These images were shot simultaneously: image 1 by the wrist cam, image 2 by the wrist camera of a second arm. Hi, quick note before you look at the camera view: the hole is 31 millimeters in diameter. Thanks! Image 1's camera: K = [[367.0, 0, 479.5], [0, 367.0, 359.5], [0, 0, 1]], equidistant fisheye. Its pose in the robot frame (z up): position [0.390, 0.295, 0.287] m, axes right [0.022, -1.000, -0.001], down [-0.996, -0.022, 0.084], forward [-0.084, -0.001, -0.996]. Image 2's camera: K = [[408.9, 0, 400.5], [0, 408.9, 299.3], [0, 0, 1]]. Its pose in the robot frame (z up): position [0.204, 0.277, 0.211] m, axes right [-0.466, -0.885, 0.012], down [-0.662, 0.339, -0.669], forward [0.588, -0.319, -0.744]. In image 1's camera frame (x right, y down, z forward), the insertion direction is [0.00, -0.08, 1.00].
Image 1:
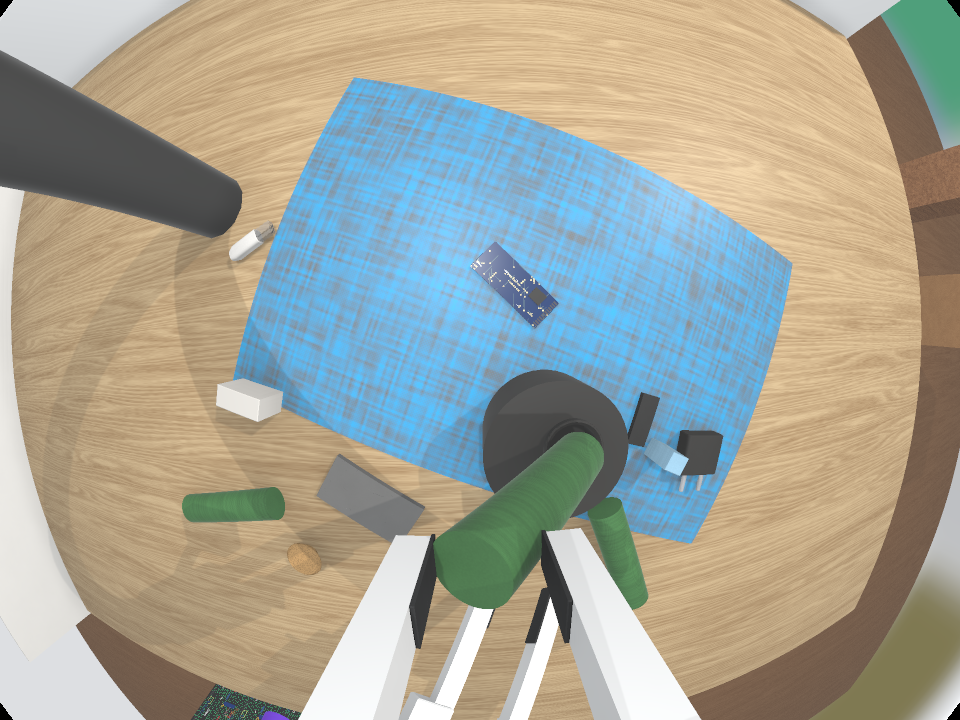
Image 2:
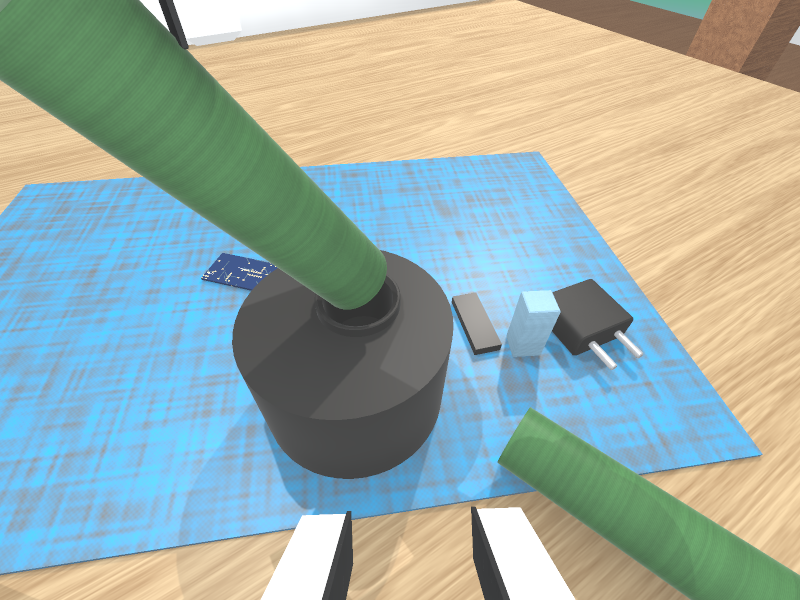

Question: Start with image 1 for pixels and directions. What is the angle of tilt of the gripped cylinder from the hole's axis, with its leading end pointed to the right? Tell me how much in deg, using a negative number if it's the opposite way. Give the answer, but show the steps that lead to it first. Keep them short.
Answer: Leading end at (579, 456)
50 mm back along its center line: (549, 490)
If it were straight, that would be at (606, 492)
The difference has a component of 53.7 px to the left
At about 2.12 px/mm, that's 53.7 / 2.12 = 25.3 mm
Its tail end leans asin(25.3 / 50) = 30° that way, so its leading end points to the right
So: 30
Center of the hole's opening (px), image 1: (574, 449)
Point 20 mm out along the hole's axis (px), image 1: (583, 461)
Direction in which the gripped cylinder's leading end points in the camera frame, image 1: [0.51, -0.08, 0.86]
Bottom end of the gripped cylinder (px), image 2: (354, 276)
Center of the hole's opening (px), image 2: (357, 295)
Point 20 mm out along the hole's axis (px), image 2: (354, 261)
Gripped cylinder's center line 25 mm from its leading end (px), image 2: (319, 246)
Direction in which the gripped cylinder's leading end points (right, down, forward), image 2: [0.43, 0.39, 0.81]
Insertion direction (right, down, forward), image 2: [-0.01, 0.67, 0.74]
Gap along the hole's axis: 12.0 mm
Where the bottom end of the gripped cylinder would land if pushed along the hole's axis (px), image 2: (356, 295)
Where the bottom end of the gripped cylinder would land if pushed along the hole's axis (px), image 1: (574, 449)
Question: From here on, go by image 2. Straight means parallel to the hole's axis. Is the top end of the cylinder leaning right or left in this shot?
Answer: Left.
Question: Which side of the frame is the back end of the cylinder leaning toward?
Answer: Left
